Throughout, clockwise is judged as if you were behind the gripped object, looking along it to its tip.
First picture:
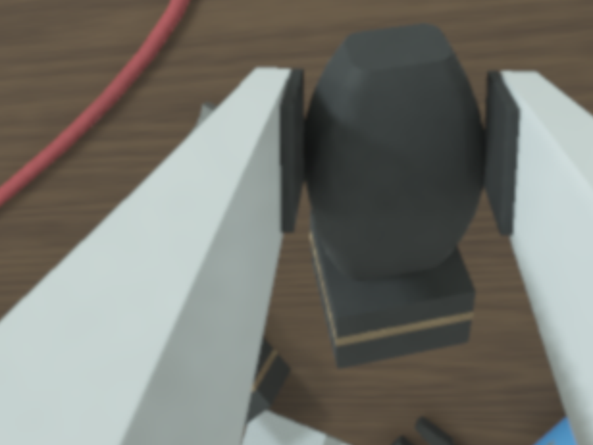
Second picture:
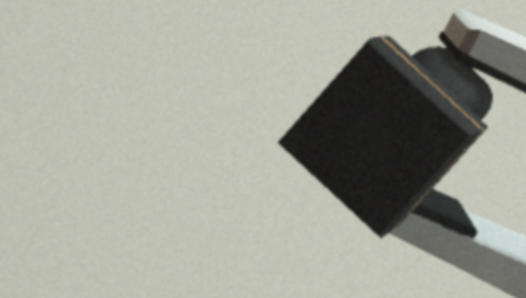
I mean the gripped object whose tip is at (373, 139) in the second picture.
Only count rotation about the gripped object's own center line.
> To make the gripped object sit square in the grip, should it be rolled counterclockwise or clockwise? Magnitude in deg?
Clockwise, 13.9°
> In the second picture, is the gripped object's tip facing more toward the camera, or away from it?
Toward
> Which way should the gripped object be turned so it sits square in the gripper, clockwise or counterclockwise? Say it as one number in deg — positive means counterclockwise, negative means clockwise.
-13.9
